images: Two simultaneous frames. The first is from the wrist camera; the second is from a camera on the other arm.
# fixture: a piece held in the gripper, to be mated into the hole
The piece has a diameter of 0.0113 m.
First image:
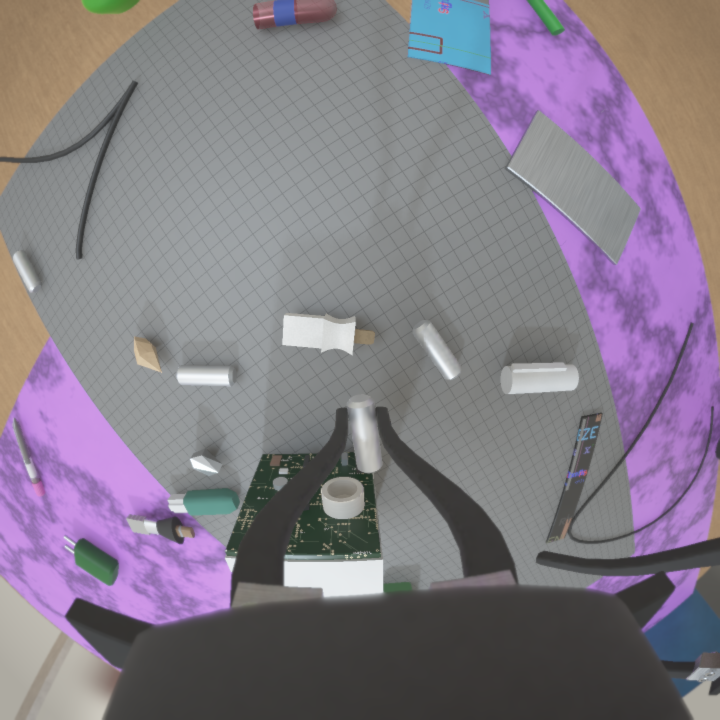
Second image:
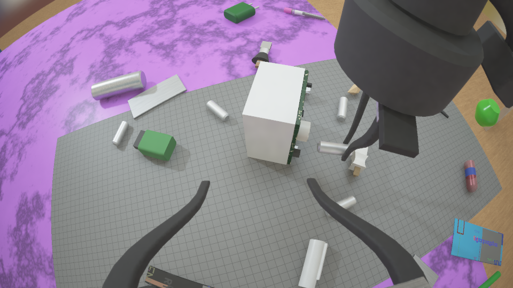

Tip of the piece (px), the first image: (370, 468)
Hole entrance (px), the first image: (342, 488)
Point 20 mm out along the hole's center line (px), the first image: (338, 452)
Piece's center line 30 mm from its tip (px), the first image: (361, 408)
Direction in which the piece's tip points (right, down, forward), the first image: [0.14, 0.95, 0.29]
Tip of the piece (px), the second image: (317, 146)
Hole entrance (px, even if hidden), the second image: (308, 132)
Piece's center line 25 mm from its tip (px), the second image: (343, 149)
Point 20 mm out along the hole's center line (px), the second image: (328, 136)
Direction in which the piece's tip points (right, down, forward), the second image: [-0.99, -0.12, 0.09]
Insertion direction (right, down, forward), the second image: [-0.97, -0.20, 0.13]
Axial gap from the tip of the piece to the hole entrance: 10.4 mm
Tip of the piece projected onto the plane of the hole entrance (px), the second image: (306, 144)
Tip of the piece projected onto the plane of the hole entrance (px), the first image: (370, 486)
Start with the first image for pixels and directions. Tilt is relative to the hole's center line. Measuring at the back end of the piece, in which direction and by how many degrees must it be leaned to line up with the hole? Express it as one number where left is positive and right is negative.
-5°
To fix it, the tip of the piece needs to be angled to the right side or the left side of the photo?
It needs to be angled to the left side.
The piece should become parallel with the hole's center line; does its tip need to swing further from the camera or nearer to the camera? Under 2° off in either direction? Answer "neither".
neither
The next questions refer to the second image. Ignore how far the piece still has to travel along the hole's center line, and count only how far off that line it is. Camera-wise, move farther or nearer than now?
Farther
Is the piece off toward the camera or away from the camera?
toward the camera
